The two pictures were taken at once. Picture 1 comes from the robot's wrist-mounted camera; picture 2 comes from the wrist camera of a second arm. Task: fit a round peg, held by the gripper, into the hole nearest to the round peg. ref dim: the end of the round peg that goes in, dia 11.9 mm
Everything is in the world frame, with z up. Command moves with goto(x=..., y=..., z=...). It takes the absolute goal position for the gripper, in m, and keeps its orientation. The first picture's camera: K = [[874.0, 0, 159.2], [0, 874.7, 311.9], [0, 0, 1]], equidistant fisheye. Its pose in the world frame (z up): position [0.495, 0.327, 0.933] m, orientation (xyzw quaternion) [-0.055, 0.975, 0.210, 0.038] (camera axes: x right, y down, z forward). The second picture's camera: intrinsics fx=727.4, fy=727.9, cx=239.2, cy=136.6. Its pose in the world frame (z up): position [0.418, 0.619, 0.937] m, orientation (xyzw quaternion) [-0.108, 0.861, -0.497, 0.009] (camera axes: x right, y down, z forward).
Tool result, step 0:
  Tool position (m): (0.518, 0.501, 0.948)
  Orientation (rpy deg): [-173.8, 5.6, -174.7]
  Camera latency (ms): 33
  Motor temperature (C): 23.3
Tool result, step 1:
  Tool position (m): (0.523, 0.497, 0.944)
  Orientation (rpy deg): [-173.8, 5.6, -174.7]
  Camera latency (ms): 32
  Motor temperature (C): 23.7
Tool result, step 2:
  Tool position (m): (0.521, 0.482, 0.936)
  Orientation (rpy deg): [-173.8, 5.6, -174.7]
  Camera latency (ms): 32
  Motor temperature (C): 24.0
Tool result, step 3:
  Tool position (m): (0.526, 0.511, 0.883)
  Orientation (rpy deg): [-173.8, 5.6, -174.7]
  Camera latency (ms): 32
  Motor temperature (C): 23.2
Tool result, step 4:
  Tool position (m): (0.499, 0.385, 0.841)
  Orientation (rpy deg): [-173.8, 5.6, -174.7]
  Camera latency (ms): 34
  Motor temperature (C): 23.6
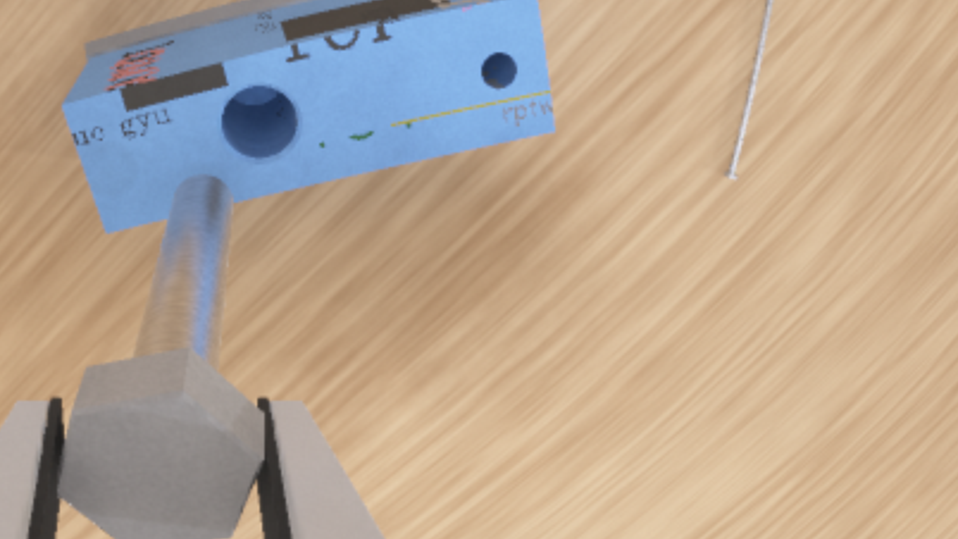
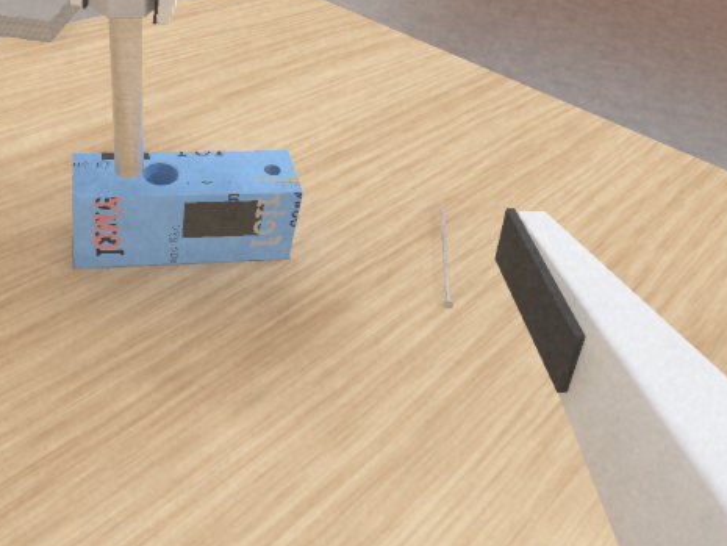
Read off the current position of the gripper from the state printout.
(0.499, 0.385, 0.841)
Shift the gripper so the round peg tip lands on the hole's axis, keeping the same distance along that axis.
goto(x=0.489, y=0.371, z=0.842)
